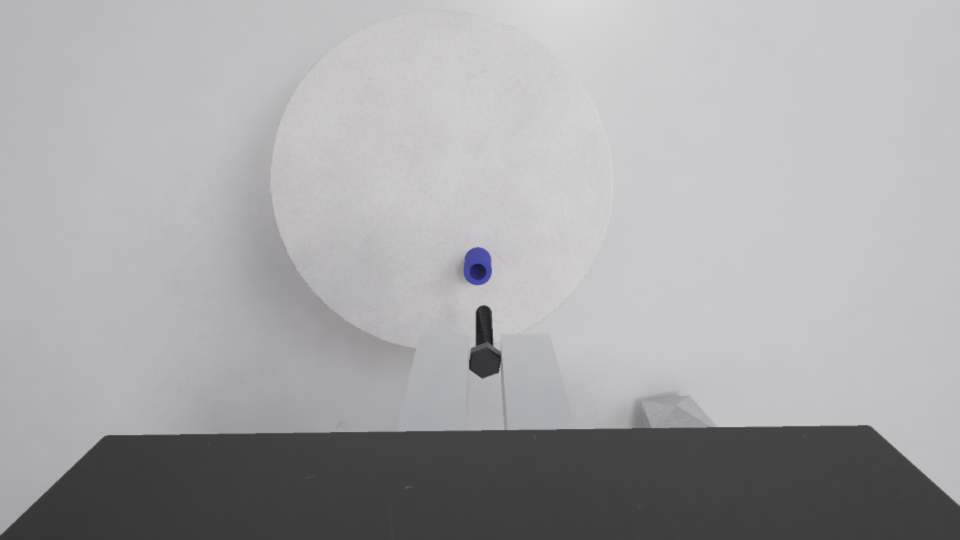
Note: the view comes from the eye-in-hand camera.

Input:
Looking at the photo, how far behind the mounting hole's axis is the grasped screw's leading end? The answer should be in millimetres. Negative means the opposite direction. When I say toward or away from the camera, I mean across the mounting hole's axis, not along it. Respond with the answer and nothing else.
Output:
-0.2
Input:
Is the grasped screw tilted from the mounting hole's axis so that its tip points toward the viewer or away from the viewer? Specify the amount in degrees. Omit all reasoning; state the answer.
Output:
toward, 1 deg
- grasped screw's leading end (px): (483, 312)
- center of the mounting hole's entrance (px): (477, 272)
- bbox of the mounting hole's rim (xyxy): [469, 264, 486, 280]
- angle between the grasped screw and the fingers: 1 deg
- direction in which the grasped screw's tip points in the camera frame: [0.00, -0.31, 0.95]
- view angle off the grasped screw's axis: 22 deg
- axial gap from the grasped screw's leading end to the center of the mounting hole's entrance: 33.9 mm
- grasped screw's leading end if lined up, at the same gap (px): (477, 313)
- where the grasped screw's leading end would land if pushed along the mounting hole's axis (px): (483, 271)
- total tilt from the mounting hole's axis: 1 deg
